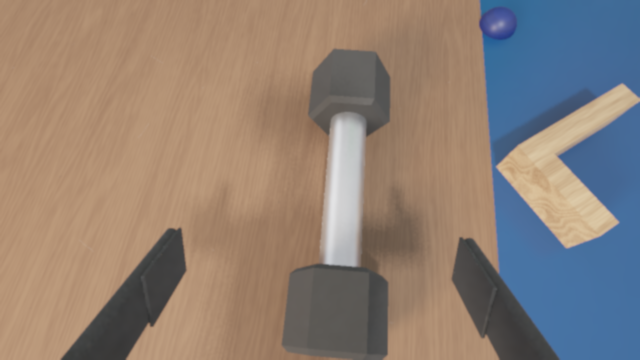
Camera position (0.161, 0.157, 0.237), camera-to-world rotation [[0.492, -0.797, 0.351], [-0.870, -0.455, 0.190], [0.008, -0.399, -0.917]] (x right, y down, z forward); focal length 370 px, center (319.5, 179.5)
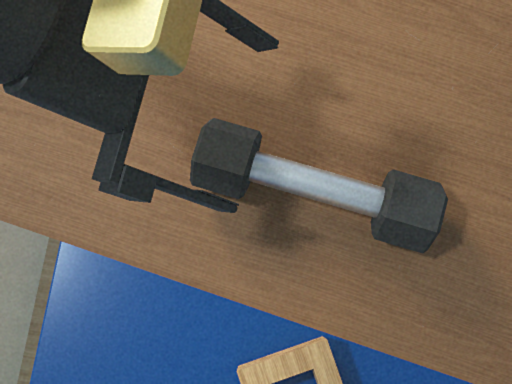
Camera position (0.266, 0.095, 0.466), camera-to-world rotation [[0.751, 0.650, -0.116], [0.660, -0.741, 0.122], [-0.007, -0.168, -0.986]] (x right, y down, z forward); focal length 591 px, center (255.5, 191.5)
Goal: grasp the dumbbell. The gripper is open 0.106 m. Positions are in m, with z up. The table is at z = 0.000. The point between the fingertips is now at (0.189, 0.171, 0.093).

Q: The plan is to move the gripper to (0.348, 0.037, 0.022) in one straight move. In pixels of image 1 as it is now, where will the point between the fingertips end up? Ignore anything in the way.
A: (619, 167)

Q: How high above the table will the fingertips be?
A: 0.022 m

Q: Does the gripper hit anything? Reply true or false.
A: true

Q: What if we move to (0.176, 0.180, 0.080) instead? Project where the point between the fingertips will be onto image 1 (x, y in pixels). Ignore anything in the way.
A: (286, 277)
